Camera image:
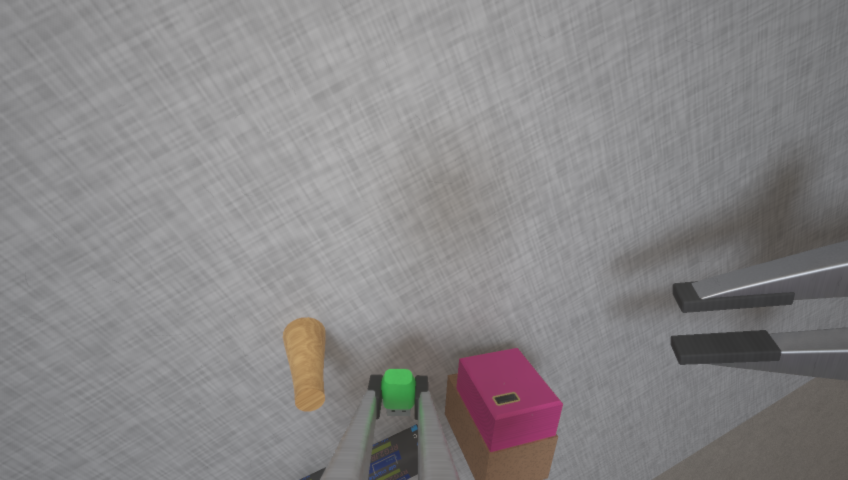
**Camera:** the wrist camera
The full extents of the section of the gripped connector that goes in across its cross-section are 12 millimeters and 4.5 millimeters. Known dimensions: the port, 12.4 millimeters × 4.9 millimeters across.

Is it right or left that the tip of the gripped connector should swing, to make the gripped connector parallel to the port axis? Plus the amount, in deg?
right, 2.4°
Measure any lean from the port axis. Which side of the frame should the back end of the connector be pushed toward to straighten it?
Left
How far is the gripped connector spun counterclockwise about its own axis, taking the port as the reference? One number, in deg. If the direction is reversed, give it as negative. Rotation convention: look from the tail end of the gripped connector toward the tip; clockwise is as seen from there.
-17.0
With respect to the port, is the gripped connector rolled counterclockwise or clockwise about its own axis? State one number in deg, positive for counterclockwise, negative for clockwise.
-17.0
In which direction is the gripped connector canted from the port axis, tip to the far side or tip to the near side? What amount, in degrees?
far side, 17.8°
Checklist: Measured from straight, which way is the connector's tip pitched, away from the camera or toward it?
The tip is pitched 17.8° away from the camera.
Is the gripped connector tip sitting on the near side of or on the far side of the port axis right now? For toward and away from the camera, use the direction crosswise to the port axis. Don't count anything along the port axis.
near side
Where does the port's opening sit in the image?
(506, 398)
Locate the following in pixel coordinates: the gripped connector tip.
(398, 411)
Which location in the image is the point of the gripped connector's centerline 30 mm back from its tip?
(398, 381)
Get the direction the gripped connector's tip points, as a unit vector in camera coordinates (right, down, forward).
[-0.03, 0.73, 0.69]
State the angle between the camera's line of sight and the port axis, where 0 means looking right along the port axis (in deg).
46.5°
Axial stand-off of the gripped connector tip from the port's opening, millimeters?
3.1 mm
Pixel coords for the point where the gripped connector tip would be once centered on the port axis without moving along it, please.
(506, 394)
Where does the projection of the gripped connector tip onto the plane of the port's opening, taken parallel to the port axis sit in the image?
(398, 416)
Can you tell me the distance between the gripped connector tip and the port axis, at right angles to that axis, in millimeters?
59.4 mm
